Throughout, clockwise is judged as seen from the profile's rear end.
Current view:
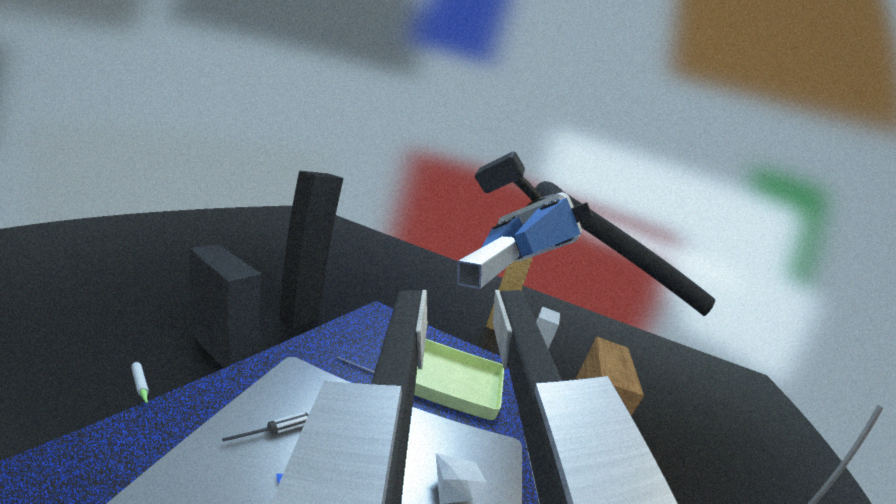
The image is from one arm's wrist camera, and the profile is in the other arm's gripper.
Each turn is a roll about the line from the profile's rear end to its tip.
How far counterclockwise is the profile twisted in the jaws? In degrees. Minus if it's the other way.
26
